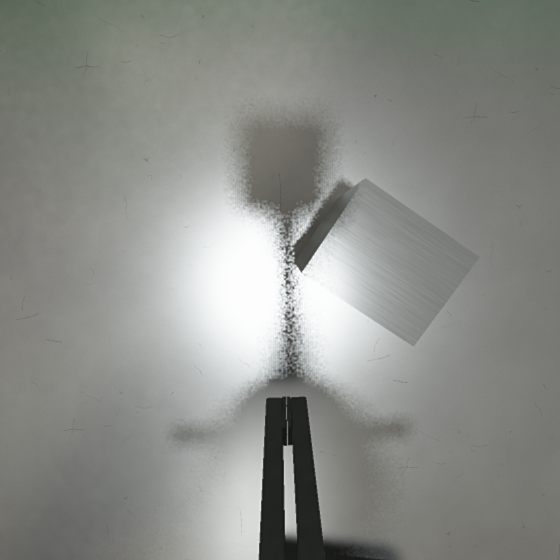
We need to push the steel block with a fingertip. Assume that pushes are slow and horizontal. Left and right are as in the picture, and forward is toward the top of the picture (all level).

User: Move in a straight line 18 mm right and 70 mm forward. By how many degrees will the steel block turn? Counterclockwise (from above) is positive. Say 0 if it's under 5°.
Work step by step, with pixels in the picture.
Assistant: The push goes from (286, 405) to (329, 249).
In the picture, it goes mostly up.
The center of mass is at (368, 260). Projected to the push's height, it's at (361, 258).
The push's line passes left of the center of mass.
Pushing up, left of the center of mass, turns it clockwise.
Answer: -35

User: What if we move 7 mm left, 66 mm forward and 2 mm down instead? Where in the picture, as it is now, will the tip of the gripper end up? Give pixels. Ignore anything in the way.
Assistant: (270, 258)

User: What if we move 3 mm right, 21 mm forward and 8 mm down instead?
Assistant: (292, 353)

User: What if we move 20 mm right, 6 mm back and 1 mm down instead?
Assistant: (330, 417)

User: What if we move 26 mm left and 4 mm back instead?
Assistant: (228, 413)

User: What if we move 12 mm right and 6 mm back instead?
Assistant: (312, 417)
